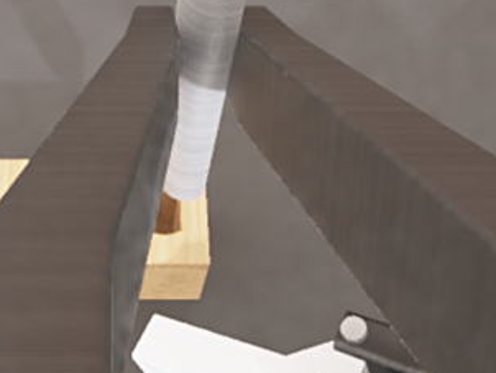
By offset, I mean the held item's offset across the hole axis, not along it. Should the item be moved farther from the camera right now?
No
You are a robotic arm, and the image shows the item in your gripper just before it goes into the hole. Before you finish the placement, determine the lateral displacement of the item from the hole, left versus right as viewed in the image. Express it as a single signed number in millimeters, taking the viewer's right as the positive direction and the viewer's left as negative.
+4 mm
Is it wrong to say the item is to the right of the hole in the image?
No
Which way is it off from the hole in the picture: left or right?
Right
